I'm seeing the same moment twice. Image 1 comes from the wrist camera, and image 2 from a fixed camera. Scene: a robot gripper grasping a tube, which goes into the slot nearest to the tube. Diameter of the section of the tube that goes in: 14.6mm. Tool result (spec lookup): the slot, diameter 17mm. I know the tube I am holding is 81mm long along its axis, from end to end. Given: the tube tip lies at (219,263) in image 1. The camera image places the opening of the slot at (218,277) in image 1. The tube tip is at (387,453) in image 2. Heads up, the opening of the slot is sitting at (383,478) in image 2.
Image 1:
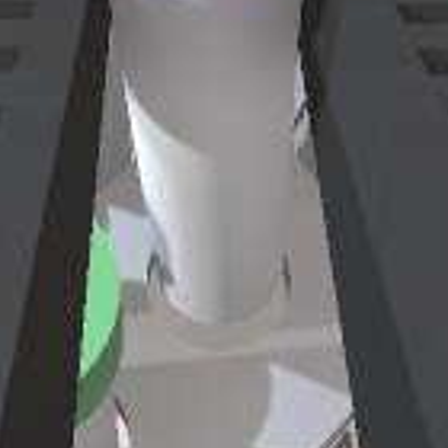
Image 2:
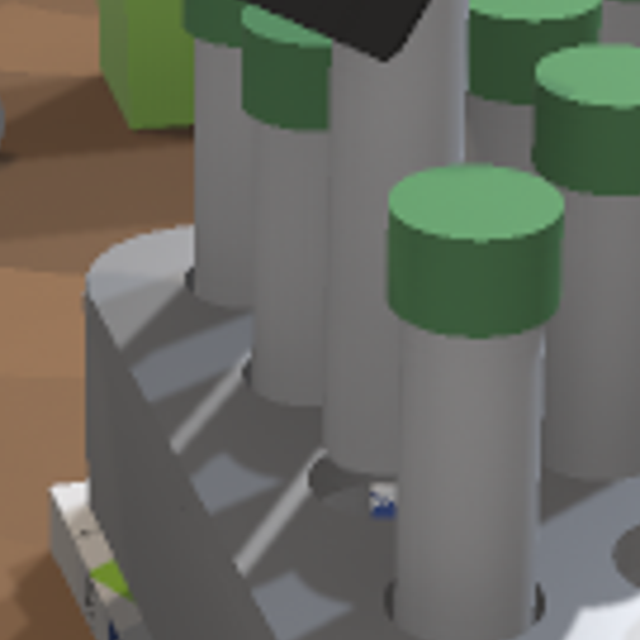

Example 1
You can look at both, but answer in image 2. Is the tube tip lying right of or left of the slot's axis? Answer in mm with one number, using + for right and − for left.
+0.4
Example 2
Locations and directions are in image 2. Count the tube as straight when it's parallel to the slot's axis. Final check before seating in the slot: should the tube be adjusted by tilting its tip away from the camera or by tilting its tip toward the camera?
It should be adjusted by tilting its tip 3° away from the camera.
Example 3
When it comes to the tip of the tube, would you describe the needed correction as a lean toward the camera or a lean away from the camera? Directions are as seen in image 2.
Away
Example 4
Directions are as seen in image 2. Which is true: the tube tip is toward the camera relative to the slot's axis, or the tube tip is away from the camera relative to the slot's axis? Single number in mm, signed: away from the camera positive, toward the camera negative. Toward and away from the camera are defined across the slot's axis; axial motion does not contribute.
-0.2
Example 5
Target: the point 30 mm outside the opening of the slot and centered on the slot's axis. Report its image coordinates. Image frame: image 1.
(230,162)
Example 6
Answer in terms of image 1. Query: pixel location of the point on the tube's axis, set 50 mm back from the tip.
(208,38)
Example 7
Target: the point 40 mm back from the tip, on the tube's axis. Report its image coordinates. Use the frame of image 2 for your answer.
(397,111)
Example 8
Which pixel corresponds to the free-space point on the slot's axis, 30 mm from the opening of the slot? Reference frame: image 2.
(388,232)
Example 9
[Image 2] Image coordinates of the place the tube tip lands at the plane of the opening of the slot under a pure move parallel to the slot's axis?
(387,479)
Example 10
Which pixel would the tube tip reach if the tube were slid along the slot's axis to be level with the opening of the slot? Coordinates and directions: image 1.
(218,274)
